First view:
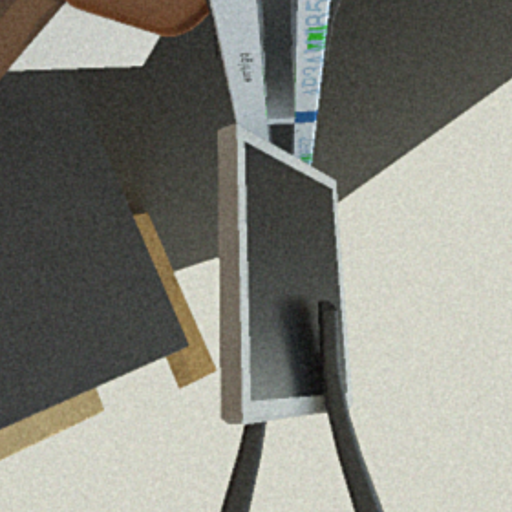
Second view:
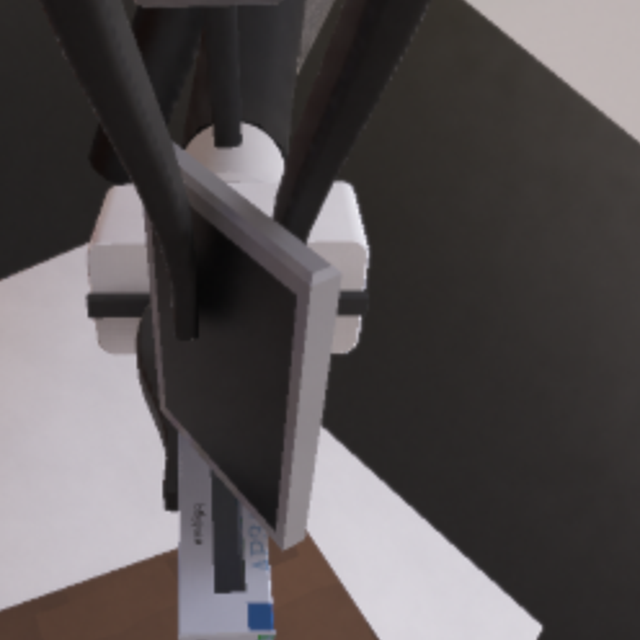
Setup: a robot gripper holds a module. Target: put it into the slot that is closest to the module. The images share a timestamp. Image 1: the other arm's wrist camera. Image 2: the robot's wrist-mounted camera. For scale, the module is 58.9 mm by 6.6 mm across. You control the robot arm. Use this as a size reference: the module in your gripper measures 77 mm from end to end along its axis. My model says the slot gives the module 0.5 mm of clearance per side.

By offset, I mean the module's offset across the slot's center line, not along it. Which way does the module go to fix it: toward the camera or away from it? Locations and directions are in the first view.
Away from the camera, 7.0 mm.
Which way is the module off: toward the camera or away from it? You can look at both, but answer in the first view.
Toward the camera, 7.0 mm.
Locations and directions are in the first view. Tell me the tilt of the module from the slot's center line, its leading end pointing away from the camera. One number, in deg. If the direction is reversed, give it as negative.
1
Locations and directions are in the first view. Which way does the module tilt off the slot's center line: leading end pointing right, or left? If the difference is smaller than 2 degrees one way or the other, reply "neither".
neither
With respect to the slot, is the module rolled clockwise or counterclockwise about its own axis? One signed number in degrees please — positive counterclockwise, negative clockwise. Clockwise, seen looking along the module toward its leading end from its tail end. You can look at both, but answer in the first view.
31
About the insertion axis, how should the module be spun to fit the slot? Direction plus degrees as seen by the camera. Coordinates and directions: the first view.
CW 31°
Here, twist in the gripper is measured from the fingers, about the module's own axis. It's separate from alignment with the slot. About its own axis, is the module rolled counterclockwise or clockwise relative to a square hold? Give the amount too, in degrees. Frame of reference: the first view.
31 degrees counterclockwise
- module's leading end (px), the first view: (283, 155)
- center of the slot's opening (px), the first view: (282, 161)
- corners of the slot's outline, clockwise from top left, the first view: (267, 124), (294, 122), (293, 188), (273, 189)
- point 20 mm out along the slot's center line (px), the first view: (284, 220)
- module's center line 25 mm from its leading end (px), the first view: (287, 231)
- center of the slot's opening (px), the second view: (226, 495)
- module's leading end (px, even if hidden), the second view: (227, 473)
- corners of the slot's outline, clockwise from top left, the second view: (209, 413), (236, 412), (246, 592), (214, 593)
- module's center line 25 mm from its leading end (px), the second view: (228, 403)
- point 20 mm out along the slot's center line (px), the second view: (225, 442)
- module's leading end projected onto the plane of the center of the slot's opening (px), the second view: (227, 474)
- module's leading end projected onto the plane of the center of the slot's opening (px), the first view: (283, 153)
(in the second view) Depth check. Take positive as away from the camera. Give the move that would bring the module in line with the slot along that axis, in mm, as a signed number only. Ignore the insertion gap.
-7.0
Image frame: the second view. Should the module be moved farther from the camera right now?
No
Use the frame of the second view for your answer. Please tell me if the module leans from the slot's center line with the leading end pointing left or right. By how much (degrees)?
0 degrees
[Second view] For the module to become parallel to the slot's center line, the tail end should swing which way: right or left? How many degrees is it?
0 degrees
